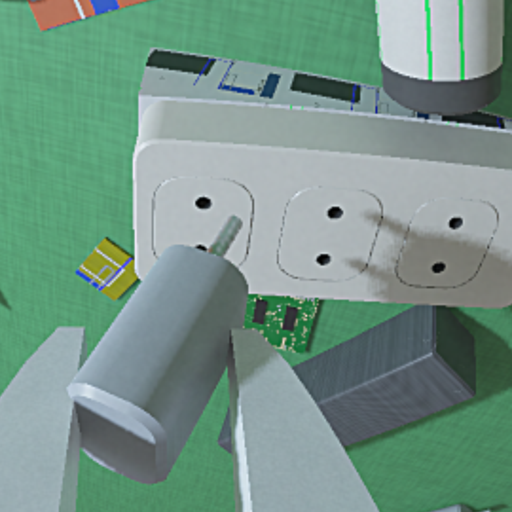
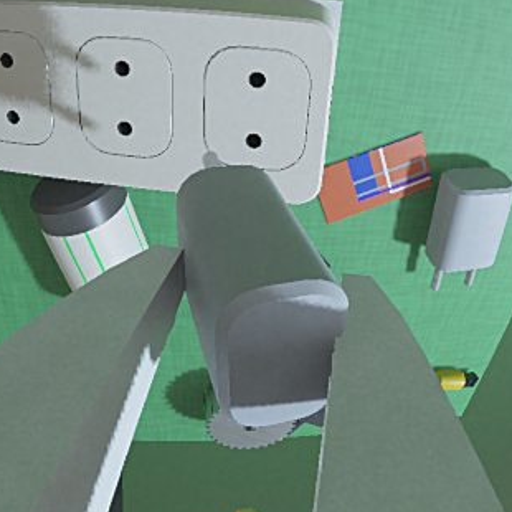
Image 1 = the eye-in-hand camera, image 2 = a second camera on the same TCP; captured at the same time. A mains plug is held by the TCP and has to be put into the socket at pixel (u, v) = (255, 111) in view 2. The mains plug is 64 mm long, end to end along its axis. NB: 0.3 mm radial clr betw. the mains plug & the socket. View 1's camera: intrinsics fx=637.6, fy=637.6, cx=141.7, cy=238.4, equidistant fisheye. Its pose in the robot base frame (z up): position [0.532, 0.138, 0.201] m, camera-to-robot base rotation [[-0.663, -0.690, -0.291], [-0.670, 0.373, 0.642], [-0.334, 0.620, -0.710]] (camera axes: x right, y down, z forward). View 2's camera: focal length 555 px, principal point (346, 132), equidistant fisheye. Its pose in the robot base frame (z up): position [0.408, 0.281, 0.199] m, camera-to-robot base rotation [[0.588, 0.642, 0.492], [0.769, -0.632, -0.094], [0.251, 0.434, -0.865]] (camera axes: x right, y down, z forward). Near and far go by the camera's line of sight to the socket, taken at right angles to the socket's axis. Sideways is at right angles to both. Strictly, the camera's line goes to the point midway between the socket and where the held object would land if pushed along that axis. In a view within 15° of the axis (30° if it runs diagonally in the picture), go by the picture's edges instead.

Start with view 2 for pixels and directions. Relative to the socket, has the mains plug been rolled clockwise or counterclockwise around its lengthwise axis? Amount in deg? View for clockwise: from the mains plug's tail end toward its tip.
0 degrees
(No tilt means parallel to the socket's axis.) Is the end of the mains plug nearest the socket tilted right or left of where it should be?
left
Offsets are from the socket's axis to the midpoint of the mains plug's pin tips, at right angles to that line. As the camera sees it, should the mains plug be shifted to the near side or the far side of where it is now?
the near side
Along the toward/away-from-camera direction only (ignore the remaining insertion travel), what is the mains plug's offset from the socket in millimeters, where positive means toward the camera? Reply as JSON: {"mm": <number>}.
{"mm": -15.3}
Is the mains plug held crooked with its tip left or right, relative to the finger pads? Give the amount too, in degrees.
26 degrees left
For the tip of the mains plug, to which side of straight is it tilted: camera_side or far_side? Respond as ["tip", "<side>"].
["tip", "far_side"]
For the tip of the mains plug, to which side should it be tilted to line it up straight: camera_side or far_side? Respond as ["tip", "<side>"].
["tip", "camera_side"]
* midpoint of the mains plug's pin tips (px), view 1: (232, 247)
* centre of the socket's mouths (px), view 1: (201, 227)
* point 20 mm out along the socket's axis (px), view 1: (198, 273)
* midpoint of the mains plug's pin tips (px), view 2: (210, 191)
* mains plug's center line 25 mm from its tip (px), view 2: (231, 243)
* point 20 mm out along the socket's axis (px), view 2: (245, 142)
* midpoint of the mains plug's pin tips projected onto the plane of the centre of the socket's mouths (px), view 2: (224, 150)
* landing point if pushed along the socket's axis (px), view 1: (233, 194)
